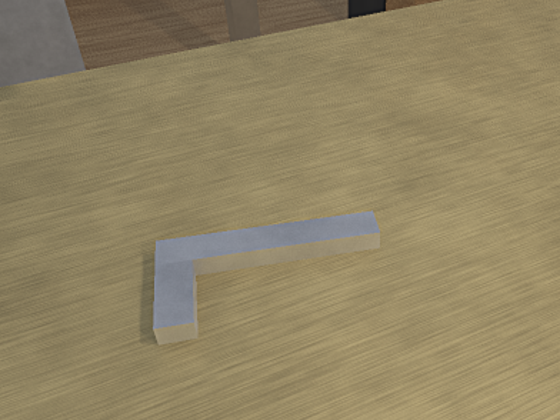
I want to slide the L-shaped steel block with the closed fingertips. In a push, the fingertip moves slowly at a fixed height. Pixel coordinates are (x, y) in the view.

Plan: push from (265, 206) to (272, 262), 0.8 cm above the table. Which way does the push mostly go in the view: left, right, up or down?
down

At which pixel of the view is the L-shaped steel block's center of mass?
(246, 258)

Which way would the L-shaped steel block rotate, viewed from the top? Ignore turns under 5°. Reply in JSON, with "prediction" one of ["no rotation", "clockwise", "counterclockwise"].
{"prediction": "clockwise"}
